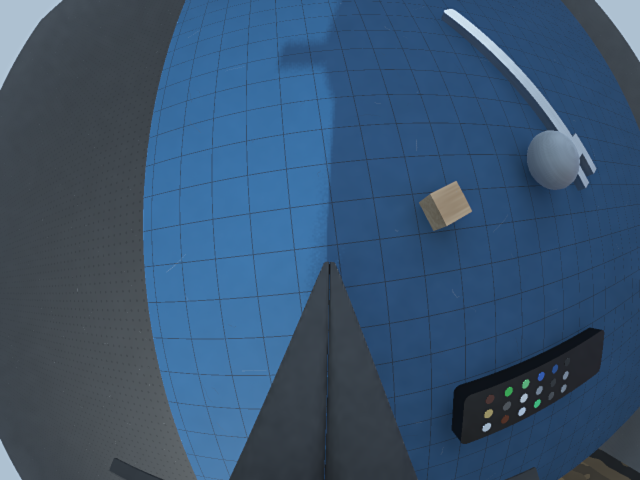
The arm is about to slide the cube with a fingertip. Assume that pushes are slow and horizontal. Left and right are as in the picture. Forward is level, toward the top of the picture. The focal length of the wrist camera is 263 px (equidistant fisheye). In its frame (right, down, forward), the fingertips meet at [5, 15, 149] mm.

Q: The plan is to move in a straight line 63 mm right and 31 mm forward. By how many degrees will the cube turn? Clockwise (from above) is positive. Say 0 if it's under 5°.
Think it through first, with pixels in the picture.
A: The push goes from [329, 266] to [432, 213].
In the picture, it goes mostly right.
The center of mass is at [444, 206].
The push's line passes through the center of mass.
Pushing right, through the center of mass, slides it with almost no turn.
Answer: 0
